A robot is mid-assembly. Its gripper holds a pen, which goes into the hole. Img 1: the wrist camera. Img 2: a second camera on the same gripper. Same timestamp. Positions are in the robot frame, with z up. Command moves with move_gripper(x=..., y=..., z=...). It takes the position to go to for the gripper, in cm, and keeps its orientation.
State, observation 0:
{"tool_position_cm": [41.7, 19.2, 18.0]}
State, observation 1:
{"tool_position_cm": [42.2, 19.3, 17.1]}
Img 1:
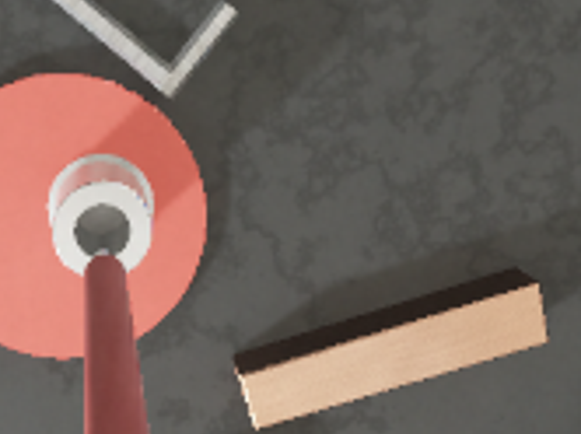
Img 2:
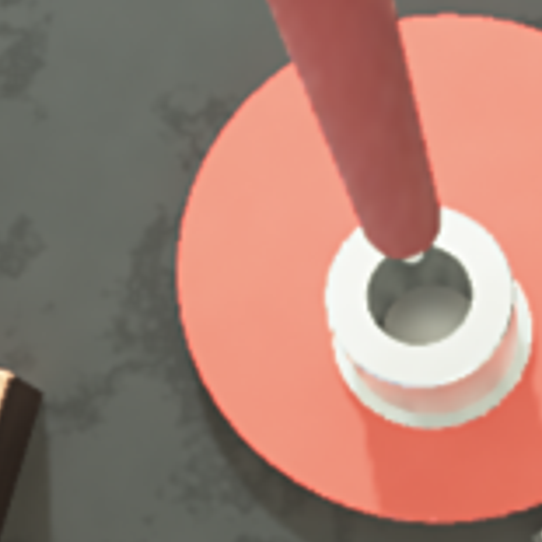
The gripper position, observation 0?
[41.7, 19.2, 18.0]

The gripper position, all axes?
[42.2, 19.3, 17.1]
